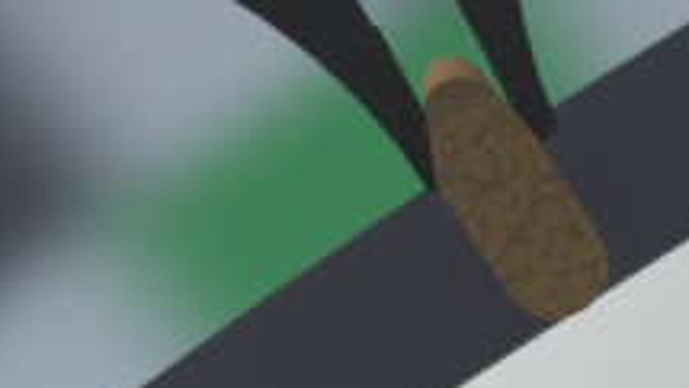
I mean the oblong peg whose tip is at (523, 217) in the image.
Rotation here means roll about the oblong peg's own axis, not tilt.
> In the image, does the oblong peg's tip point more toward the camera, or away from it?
toward

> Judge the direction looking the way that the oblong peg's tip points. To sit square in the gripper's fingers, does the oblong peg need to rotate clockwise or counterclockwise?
counterclockwise
